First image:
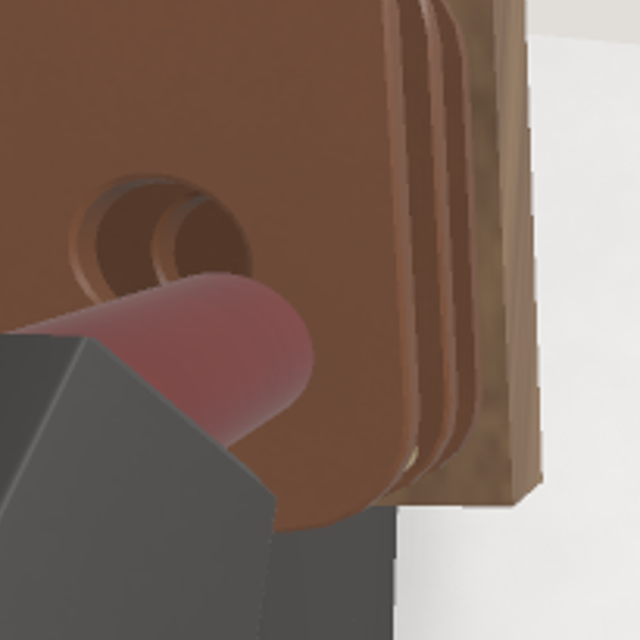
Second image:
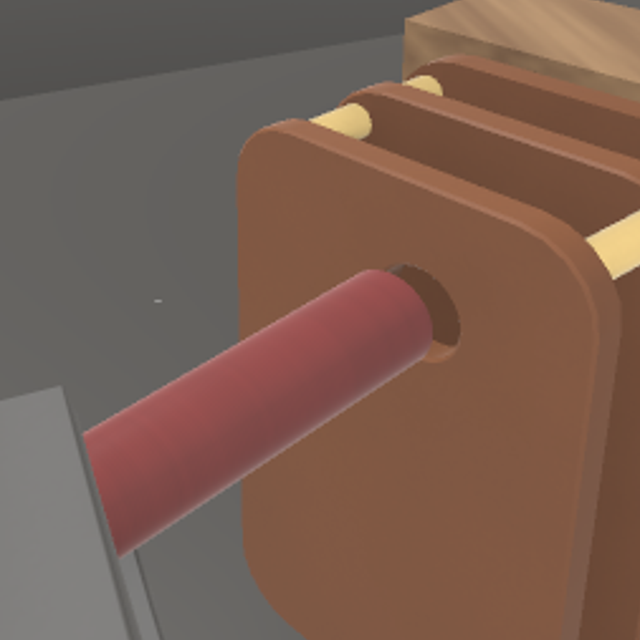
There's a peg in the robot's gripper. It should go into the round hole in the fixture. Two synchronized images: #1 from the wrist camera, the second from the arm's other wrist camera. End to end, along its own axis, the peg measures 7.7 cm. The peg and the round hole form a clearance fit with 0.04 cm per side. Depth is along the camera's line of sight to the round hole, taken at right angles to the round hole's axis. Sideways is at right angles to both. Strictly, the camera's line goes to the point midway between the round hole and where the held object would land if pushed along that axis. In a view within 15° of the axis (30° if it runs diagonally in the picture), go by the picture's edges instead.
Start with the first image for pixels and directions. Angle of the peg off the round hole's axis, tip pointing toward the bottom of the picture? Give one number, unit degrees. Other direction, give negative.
-6
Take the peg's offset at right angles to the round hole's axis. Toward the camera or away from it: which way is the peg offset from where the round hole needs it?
Toward
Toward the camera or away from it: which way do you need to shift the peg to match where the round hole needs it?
Away
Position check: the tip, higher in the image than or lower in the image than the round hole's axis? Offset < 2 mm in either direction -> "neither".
lower
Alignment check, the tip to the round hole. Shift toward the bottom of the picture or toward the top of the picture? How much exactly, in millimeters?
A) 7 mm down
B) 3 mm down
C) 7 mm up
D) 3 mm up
C
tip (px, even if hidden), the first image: (235,345)
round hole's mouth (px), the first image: (161,255)
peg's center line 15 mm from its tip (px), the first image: (168,377)
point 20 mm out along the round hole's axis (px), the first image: (50,249)
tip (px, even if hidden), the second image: (396,311)
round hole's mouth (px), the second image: (416,312)
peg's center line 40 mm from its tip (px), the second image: (128,477)
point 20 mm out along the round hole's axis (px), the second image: (291,376)
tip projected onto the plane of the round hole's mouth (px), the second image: (464,276)
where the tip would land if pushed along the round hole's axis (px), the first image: (279,340)
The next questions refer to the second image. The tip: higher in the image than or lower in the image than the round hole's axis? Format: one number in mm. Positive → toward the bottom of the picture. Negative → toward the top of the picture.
-1
